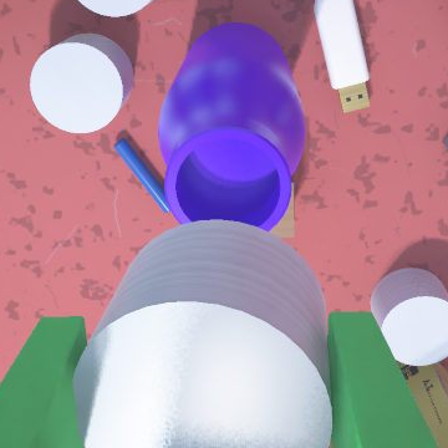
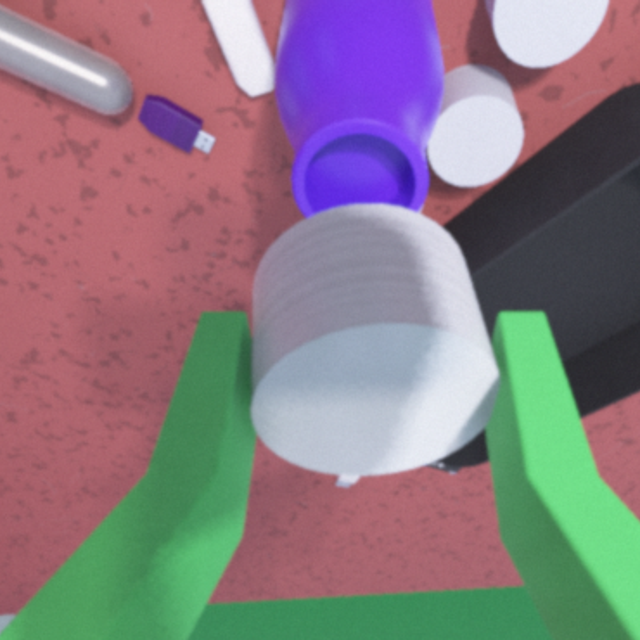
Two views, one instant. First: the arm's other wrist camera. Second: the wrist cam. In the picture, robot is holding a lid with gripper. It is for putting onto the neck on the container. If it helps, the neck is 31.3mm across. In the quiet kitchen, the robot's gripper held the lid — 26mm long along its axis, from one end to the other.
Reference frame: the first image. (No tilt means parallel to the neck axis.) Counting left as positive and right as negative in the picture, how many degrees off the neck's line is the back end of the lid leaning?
5°
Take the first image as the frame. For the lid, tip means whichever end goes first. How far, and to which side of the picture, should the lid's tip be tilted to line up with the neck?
5° to the left
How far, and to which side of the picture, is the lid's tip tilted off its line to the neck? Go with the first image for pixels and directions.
5° to the right
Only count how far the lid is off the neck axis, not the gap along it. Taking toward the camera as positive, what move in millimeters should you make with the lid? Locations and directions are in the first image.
6.5 mm
